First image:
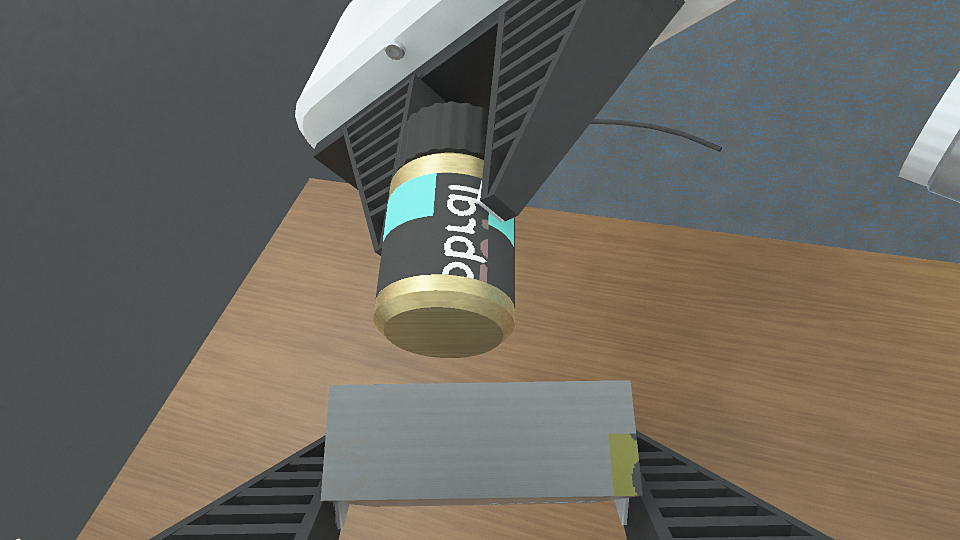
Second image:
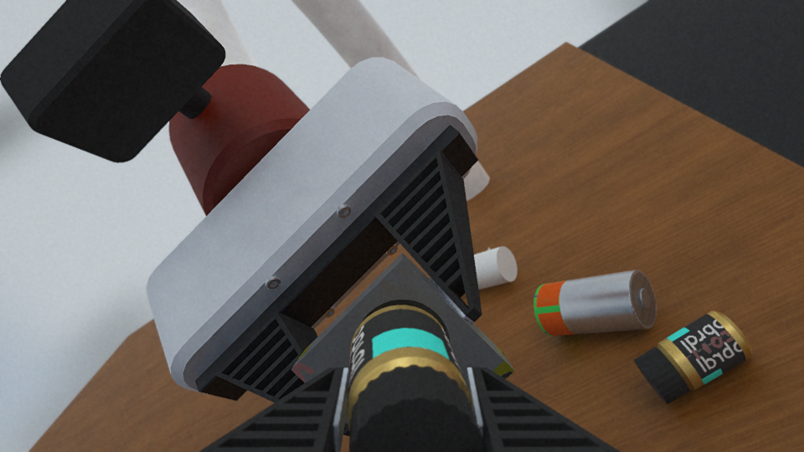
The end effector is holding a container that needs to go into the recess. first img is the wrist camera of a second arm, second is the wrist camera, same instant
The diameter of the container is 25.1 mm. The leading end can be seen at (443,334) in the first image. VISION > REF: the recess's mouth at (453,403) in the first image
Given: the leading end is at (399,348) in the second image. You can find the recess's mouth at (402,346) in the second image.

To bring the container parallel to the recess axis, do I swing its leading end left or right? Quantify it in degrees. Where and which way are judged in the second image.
Right, 4.9°
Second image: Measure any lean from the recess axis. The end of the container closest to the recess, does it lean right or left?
It leans left.
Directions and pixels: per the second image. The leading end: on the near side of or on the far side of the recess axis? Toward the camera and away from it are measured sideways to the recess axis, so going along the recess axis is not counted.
Near side
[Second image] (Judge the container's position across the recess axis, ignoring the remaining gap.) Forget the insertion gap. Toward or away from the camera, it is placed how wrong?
Too much toward the camera
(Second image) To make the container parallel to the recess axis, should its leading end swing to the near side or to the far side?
Far side
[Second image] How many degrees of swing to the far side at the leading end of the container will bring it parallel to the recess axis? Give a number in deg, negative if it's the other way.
8.0
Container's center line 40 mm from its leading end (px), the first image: (454,160)
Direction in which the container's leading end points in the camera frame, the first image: [-0.03, 0.86, -0.51]
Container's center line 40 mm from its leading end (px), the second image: (415,443)
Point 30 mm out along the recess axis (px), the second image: (402,386)
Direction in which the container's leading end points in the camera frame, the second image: [-0.08, -0.20, 0.98]
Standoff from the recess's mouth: 12 mm
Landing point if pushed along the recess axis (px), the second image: (399,336)
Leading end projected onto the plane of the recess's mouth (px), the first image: (443,401)
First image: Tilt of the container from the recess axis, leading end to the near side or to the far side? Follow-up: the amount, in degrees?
Near side, 8.9°
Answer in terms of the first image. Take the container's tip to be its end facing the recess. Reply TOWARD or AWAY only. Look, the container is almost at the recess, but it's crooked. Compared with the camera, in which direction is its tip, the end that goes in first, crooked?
TOWARD
